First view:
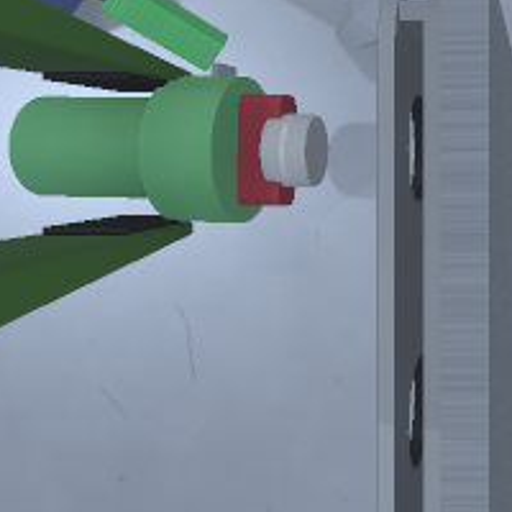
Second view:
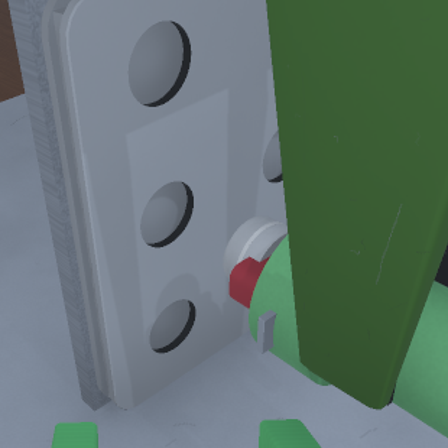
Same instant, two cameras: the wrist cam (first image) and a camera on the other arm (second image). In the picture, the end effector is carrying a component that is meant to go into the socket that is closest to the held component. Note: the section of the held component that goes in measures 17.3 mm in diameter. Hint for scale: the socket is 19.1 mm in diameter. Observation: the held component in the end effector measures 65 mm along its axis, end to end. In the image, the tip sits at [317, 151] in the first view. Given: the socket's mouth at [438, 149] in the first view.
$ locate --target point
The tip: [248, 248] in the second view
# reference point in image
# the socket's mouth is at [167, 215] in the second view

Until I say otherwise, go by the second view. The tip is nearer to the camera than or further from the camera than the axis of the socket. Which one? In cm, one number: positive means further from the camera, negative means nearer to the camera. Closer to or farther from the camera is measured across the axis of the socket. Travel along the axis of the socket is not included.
-0.2
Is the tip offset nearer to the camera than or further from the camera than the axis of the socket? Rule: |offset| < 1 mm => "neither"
nearer
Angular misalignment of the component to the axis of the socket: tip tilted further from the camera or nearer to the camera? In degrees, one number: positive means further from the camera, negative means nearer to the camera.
0.7
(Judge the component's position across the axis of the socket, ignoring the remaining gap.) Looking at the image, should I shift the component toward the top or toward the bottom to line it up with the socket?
Shift it toward the bottom of the image.
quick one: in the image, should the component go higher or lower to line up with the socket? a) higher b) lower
b
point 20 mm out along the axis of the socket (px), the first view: [356, 149]
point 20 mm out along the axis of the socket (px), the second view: [221, 245]
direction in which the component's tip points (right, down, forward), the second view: [-0.58, -0.47, 0.66]
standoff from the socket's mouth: 2.8 cm
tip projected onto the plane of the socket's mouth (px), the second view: [168, 204]
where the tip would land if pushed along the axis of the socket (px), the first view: [436, 151]
